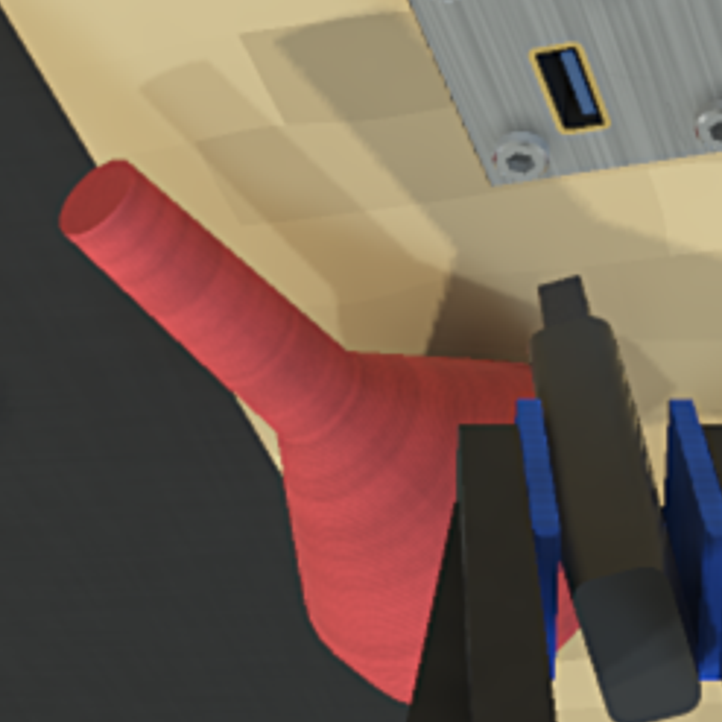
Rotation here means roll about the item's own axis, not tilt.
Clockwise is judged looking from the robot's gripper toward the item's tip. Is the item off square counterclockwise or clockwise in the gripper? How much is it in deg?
counterclockwise, 17°
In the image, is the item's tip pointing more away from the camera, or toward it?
away
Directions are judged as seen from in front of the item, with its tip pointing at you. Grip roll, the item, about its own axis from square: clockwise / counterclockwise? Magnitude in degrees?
clockwise, 17°
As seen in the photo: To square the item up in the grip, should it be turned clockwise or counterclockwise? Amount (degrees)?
clockwise, 17°
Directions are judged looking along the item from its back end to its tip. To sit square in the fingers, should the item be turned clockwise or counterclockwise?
clockwise
